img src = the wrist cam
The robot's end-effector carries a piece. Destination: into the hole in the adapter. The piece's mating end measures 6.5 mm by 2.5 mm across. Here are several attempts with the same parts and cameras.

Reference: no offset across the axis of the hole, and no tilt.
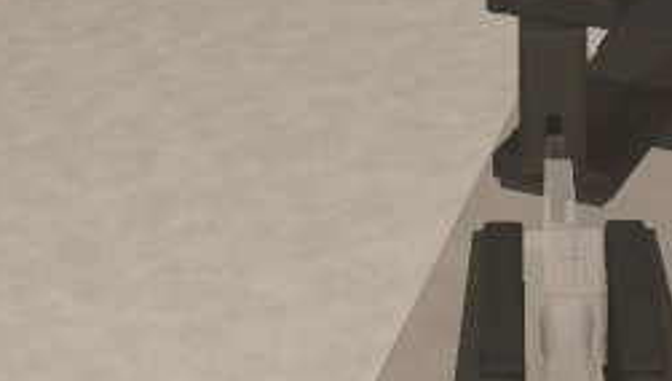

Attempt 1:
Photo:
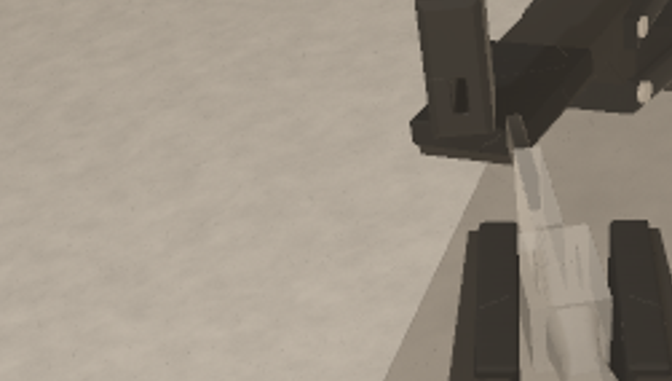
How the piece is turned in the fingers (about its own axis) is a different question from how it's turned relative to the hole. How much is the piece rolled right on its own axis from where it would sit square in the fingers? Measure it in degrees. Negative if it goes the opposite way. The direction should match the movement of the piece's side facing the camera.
-3
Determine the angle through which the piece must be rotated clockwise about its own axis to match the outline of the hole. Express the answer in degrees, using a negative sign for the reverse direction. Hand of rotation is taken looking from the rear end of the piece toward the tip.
-1
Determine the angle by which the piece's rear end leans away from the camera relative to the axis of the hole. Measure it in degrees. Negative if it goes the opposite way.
6
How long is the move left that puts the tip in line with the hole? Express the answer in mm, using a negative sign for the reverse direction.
9
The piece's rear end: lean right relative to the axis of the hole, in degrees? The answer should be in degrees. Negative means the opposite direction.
9
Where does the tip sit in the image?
[514, 131]
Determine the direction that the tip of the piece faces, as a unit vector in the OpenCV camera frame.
[-0.12, -0.64, 0.76]

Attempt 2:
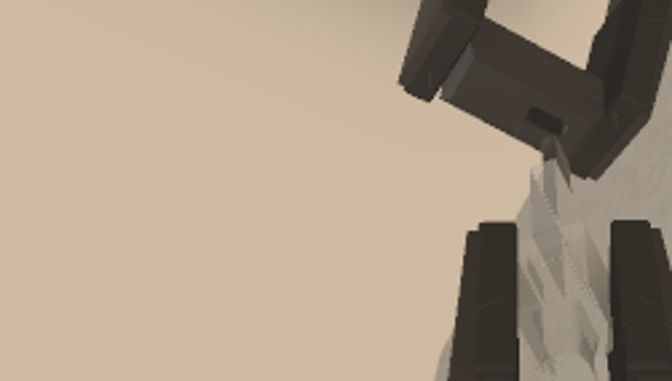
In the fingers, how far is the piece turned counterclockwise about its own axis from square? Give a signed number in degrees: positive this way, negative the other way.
23
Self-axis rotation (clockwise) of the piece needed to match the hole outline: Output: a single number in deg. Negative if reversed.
-37
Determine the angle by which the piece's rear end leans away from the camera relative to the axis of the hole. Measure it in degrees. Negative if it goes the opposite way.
2
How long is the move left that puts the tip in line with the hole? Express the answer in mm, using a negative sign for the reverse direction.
2
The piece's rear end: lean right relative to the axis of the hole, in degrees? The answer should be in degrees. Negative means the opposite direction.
2
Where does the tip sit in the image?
[555, 152]
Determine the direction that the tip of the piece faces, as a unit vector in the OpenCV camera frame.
[0.03, -0.56, 0.83]

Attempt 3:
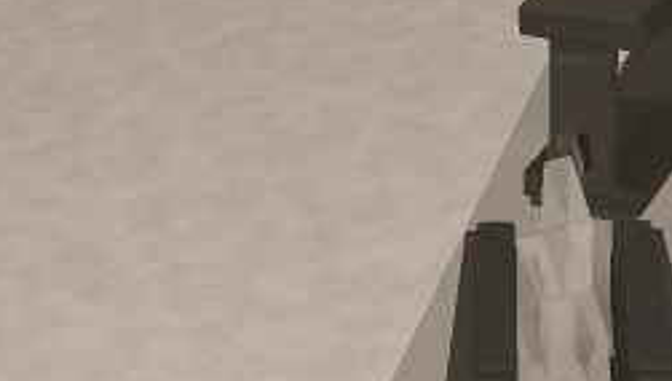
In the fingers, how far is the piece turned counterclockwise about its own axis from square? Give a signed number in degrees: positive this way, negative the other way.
17
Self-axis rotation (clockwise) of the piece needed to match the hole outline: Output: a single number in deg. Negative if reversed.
17
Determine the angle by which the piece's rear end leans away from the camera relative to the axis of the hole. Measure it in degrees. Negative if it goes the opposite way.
1
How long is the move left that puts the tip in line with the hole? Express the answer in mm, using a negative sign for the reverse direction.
-2
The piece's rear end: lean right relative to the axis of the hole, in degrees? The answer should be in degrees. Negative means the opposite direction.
-3
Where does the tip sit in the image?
[571, 148]
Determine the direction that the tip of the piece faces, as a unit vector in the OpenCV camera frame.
[0.08, -0.57, 0.82]

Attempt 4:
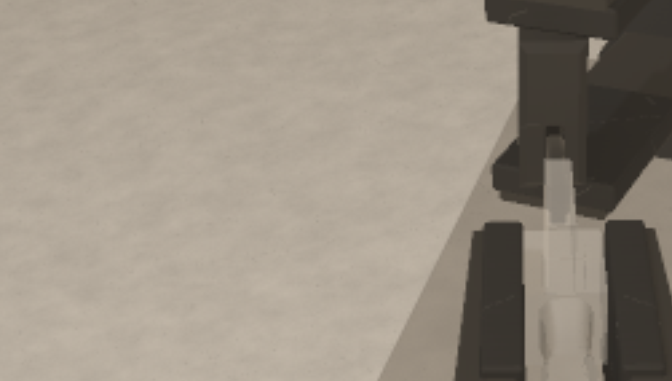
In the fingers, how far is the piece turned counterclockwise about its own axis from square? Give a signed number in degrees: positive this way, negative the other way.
0
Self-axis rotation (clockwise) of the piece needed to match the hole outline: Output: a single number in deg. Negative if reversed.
0
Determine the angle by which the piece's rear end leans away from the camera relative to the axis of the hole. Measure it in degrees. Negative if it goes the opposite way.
0
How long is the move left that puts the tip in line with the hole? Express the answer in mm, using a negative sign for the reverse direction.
0
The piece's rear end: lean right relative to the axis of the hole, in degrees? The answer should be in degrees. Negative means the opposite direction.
0
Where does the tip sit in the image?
[554, 152]
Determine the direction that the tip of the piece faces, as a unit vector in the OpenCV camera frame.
[0.02, -0.56, 0.83]

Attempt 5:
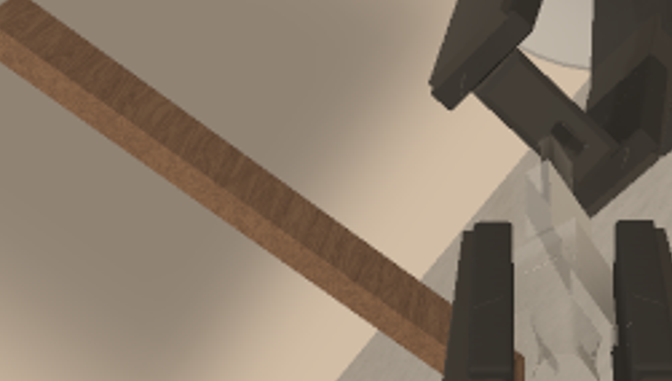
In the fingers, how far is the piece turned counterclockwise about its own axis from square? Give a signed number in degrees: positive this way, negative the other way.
32
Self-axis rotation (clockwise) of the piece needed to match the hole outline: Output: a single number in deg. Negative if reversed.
-13
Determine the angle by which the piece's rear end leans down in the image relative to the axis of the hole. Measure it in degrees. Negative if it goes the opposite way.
19
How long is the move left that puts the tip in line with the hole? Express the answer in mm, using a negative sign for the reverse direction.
-6
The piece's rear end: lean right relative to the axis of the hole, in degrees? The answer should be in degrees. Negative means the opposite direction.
-6
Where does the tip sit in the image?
[555, 152]
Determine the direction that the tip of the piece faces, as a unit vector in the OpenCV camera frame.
[0.03, -0.56, 0.83]

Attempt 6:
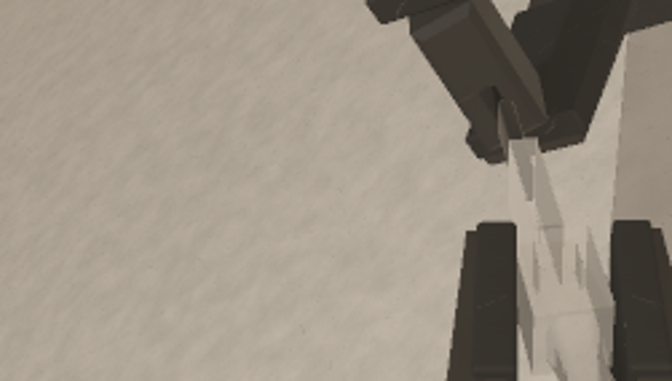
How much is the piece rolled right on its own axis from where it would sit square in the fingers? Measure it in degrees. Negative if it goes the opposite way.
1
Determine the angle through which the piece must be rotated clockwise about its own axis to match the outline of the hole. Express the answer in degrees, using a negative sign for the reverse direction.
-29
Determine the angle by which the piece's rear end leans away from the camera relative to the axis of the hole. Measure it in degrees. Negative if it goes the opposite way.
6
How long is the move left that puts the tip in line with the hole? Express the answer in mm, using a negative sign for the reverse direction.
1
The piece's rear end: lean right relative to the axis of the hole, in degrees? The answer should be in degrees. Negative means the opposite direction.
5
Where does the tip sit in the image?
[505, 115]
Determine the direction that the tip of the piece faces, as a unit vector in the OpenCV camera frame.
[-0.15, -0.69, 0.71]

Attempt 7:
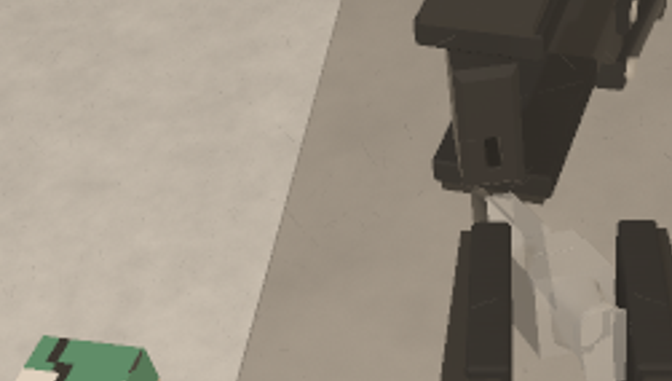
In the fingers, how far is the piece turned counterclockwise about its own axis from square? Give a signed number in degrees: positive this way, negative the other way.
4
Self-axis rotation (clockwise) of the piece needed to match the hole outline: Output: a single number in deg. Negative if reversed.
-3
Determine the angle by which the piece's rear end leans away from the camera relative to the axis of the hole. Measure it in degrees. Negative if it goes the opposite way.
-24
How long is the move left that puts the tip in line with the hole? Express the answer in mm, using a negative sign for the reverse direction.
-4
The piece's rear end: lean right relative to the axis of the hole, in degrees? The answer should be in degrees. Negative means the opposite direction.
12
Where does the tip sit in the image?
[478, 207]
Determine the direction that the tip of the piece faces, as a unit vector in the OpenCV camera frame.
[-0.24, -0.35, 0.91]
